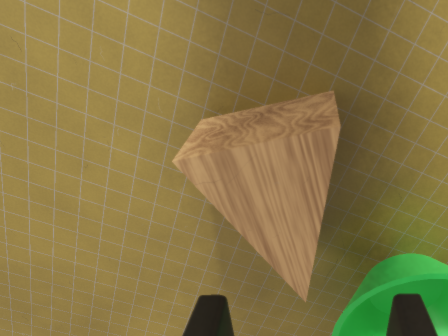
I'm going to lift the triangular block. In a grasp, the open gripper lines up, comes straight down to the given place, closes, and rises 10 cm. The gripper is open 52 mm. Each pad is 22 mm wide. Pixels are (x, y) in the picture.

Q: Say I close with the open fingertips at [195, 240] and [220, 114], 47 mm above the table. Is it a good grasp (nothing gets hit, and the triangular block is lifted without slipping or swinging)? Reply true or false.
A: false
